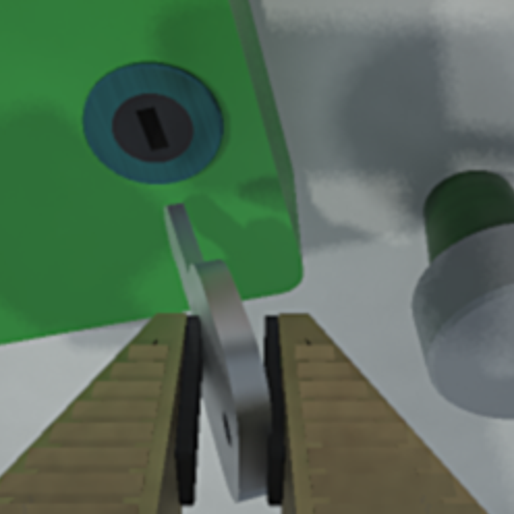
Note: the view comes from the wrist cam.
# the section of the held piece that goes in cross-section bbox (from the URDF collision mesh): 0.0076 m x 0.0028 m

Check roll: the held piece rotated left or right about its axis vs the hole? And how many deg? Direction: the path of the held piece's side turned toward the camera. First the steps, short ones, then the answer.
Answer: Across its tip, its midline runs from [164, 213] to [180, 211]
Matched to the hole, that would run from [164, 215] to [180, 209]
So it's rolled about 14° right
Answer: right, 14 deg
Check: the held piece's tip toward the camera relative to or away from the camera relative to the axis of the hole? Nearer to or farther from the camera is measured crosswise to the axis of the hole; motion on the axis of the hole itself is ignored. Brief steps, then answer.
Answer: Tip at [172, 212], hole at [152, 129]
Gap along the axis ≈ 8.2 mm
Pushed straight in, it lands at [176, 183]
Its miss has a component of 49.5 px away from the camera
Scale that way ≈ 4.82 px/mm
Offset = 49.5 / 4.82 = 10.3 mm
Answer: away
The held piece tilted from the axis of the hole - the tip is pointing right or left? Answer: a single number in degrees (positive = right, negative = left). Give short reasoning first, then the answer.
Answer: Tip at [172, 212]
30 mm back along its center line: [215, 343]
If it were straight, that would be at [152, 355]
The difference has a component of 59.6 px right
At about 7.66 px/mm, that's 59.6 / 7.66 = 7.8 mm
Its rear end leans asin(7.8 / 30) = 15° that way, so its tip points left
Answer: -15
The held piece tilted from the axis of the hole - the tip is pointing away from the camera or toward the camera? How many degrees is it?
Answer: away, 5 deg
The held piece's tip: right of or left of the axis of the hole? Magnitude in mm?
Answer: right, 5.6 mm
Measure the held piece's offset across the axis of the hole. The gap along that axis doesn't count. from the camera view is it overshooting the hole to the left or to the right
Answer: to the right
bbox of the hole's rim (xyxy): [135, 106, 169, 151]
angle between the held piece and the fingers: 16 deg
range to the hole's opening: 11.7 cm
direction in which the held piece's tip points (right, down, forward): [-0.27, -0.51, 0.82]
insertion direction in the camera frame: [0.00, -0.56, 0.83]
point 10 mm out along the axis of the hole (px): [145, 162]
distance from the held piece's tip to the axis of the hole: 11.7 mm
